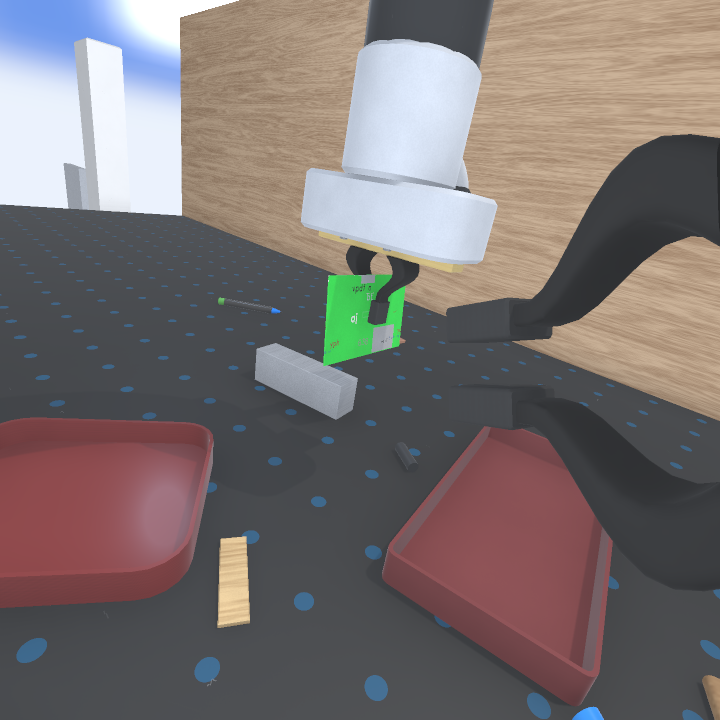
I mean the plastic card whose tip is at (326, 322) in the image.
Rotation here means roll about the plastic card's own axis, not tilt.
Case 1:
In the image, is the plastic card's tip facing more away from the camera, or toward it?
toward

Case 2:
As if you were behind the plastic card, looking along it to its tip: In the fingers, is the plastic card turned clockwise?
yes

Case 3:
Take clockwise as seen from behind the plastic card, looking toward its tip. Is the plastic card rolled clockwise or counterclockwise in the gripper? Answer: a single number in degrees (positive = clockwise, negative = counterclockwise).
+8

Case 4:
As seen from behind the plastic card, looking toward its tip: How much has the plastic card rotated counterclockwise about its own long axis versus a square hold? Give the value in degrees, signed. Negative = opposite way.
-8

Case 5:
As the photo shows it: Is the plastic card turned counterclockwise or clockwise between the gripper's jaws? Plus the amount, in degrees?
counterclockwise, 8°
